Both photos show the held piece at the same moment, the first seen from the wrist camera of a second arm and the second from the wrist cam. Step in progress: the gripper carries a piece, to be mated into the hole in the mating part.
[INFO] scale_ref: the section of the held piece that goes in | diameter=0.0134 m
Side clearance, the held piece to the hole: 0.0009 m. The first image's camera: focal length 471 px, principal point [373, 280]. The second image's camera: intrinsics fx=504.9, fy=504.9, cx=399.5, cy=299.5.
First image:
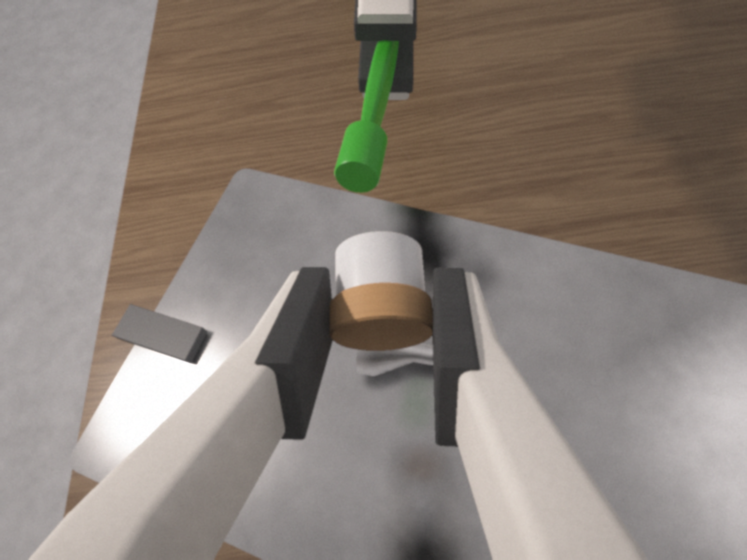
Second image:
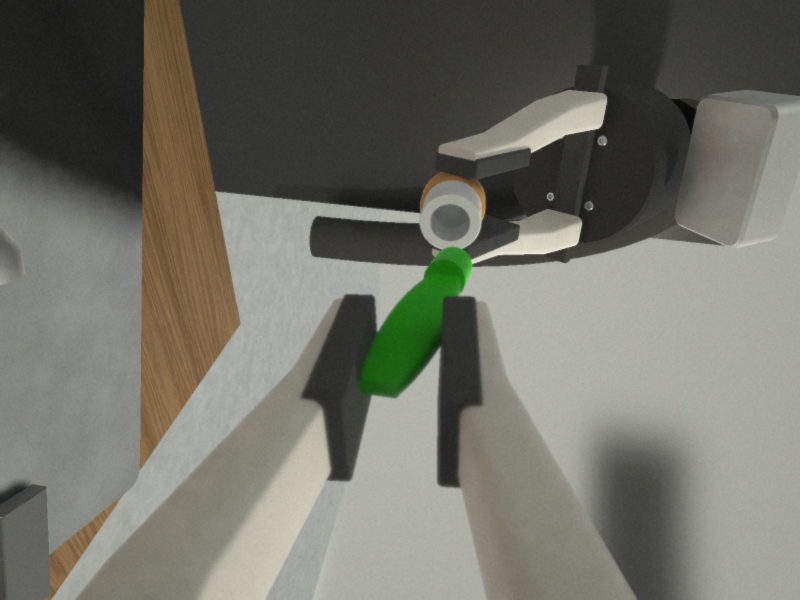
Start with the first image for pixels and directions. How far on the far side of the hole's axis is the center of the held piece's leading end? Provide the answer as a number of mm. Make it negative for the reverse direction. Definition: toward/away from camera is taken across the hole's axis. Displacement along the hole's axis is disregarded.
-2.5

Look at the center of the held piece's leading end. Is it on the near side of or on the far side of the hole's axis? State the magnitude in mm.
Near side, 2.5 mm

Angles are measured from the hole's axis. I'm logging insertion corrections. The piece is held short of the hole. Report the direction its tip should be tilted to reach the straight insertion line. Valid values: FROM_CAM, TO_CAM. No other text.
FROM_CAM

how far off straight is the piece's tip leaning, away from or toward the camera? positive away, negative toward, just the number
-7°

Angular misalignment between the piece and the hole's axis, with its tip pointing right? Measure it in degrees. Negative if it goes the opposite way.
-11
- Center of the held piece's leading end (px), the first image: [356, 177]
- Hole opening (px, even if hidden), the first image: [378, 252]
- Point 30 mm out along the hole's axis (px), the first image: [374, 165]
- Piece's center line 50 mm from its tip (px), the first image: [382, 72]
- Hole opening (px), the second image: [450, 223]
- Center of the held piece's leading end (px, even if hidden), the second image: [453, 265]
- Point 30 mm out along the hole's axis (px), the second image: [444, 259]
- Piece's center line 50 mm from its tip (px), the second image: [420, 319]
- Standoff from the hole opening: 23.7 mm
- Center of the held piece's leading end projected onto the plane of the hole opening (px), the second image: [456, 236]
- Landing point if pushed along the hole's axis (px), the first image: [358, 249]

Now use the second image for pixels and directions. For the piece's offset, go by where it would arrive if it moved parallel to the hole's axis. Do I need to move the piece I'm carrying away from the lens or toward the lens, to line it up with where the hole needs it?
I need to move it toward the lens.

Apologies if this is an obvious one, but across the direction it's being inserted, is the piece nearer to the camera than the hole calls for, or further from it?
further

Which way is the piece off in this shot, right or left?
It's off to the right.
